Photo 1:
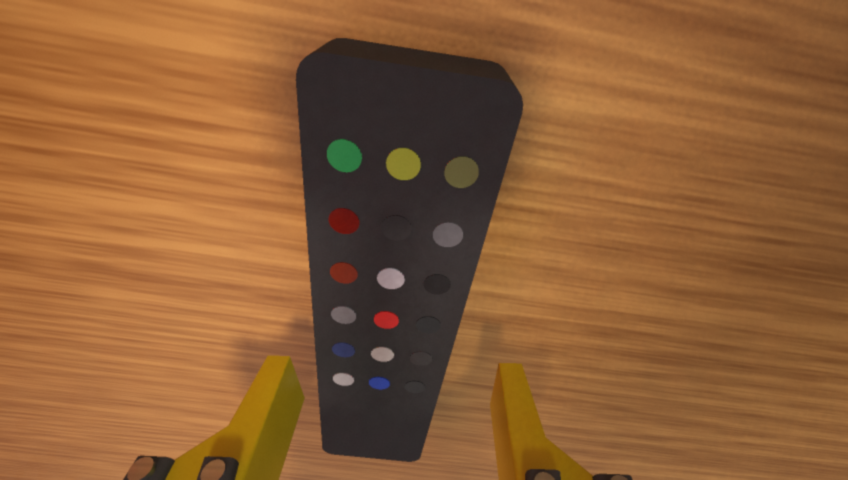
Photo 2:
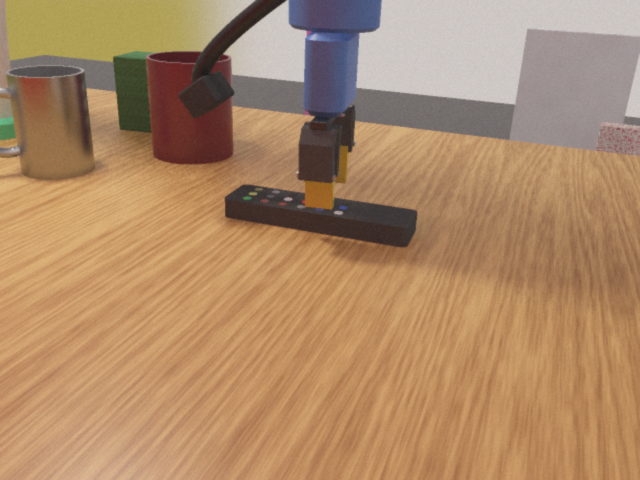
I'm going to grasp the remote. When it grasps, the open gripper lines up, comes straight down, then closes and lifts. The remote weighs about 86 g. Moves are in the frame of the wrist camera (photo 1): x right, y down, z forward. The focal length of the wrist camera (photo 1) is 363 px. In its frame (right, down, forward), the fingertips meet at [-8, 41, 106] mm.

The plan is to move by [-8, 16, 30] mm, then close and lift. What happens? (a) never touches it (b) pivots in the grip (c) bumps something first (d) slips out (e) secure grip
e

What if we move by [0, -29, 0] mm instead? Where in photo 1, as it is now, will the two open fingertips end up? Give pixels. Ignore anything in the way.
[298, 279] and [493, 285]

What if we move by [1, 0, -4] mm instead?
[297, 383] and [500, 390]

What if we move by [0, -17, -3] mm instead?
[294, 322] and [495, 328]

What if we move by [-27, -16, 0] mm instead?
[207, 325] and [401, 331]
